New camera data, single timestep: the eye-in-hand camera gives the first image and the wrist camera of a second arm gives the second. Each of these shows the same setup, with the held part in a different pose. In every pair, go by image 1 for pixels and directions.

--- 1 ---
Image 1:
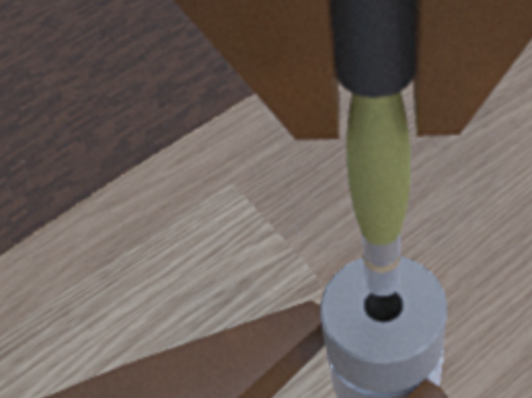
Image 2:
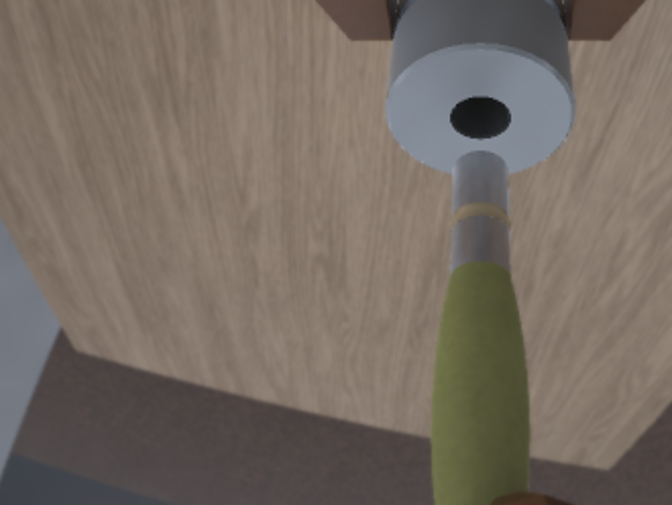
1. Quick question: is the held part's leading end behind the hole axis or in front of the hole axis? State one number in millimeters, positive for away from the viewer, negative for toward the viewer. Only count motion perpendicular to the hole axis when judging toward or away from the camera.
0
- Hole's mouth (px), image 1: (383, 305)
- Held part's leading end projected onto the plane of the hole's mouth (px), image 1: (383, 305)
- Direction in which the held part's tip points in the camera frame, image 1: [0.03, 0.54, 0.84]

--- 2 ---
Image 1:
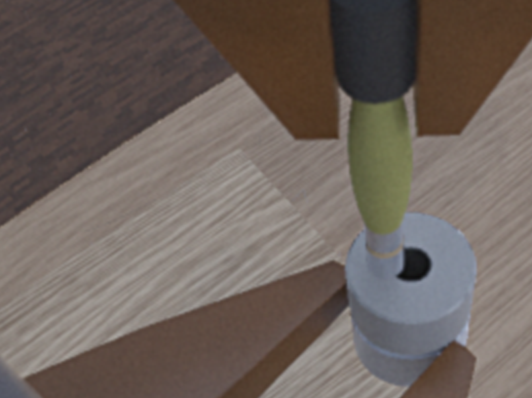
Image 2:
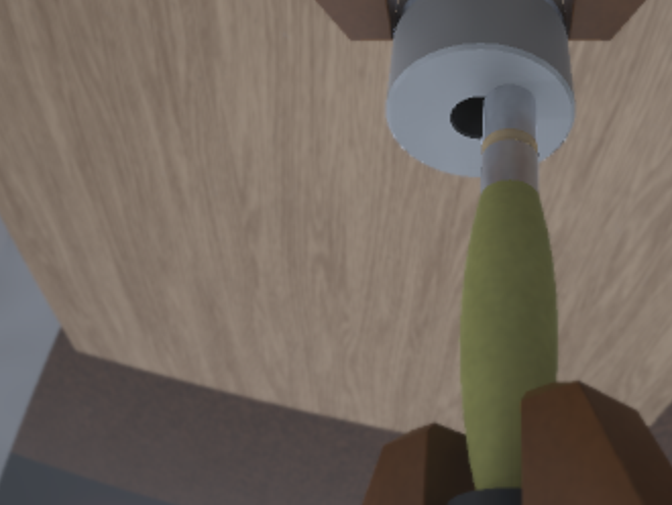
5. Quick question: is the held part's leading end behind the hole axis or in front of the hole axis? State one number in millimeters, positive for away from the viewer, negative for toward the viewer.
0
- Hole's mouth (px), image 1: (411, 264)
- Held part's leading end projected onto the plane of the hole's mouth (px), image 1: (385, 264)
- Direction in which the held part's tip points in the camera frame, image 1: [0.03, 0.46, 0.89]

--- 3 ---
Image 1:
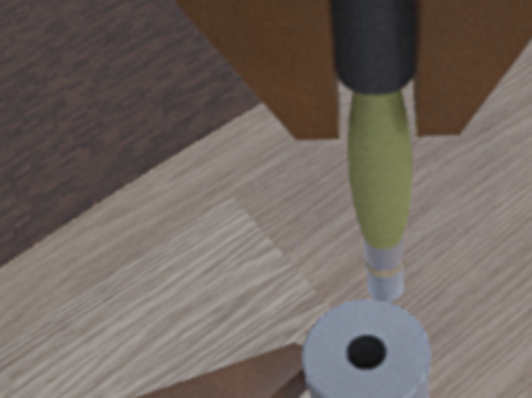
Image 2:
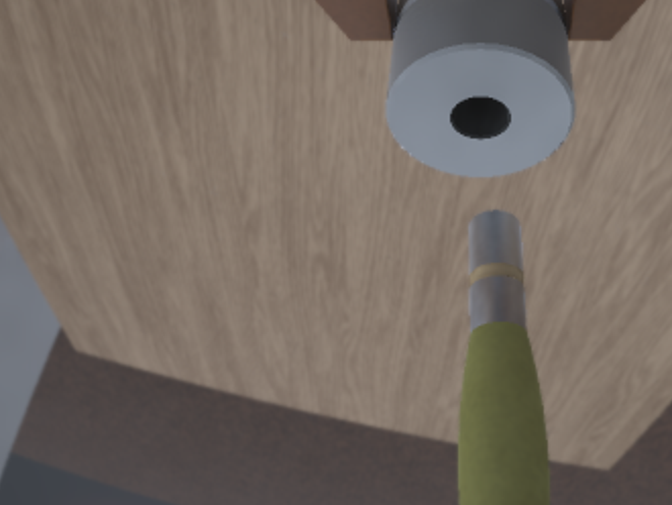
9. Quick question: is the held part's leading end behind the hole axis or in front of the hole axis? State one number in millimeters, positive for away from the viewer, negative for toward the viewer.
6
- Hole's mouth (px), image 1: (366, 352)
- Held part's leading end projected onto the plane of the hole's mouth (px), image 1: (386, 318)
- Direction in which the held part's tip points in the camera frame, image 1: [0.04, 0.56, 0.83]

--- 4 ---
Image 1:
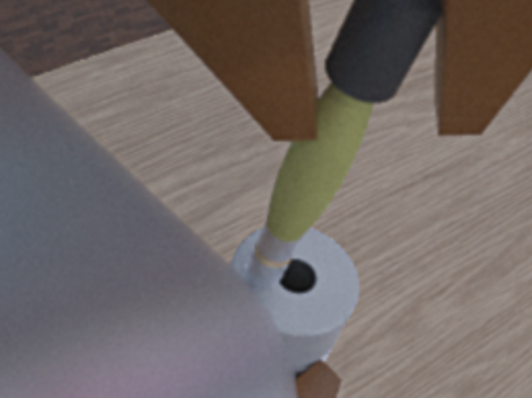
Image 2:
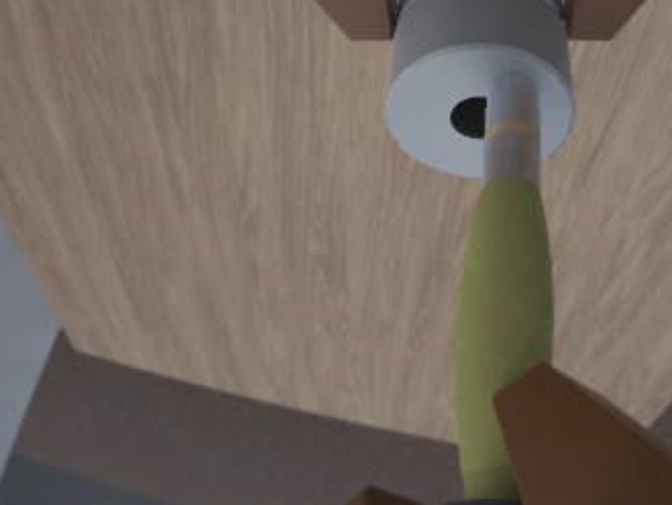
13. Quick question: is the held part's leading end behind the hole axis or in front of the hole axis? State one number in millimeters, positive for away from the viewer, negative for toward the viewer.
-2
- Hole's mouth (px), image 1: (296, 275)
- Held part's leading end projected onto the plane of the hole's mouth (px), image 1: (260, 276)
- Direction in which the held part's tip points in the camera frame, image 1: [-0.36, 0.51, 0.78]
